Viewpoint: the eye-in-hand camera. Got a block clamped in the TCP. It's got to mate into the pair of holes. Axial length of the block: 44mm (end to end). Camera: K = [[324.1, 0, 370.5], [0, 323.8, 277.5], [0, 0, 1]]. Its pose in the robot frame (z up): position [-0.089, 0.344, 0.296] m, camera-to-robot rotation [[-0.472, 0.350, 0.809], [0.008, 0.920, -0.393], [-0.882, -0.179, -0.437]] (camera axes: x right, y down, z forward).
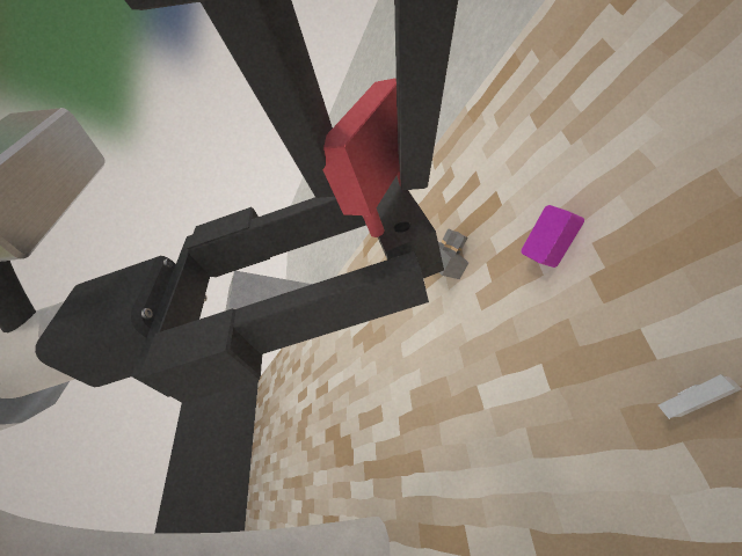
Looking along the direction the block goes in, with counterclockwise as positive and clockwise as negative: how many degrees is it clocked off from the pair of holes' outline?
-39.6°
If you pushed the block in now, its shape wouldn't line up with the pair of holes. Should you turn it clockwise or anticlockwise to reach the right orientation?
Turn it anticlockwise.
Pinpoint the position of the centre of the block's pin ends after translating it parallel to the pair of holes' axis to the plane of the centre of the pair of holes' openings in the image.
[392, 207]
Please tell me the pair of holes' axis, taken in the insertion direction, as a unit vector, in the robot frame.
[0.65, 0.32, -0.69]
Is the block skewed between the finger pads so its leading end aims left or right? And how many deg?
right, 11.5°
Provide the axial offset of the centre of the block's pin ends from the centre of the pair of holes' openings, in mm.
0 mm
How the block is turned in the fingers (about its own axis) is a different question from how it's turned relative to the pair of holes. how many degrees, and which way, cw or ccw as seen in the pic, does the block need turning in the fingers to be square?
25.0° ccw
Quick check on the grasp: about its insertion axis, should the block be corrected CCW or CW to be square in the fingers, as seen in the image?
CCW
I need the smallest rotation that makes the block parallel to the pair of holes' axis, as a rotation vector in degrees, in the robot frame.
[0, 0, 0]
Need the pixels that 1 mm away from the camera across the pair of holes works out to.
1.3
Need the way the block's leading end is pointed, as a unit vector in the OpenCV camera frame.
[0.30, 0.64, 0.70]
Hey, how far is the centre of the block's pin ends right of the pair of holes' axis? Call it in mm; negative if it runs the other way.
1
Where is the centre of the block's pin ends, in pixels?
[392, 207]
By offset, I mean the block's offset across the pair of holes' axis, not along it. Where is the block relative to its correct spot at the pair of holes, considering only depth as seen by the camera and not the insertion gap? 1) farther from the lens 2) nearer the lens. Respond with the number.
2
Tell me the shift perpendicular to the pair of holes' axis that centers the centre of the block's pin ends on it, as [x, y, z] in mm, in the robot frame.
[1.1, -1.7, 0.3]
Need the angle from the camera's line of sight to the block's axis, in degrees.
55.4°
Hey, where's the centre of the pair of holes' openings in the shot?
[390, 205]
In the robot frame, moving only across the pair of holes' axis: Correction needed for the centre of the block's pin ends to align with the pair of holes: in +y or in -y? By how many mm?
-y, 2 mm
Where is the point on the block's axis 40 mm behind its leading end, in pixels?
[364, 119]
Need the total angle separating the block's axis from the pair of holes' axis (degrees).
0.0°
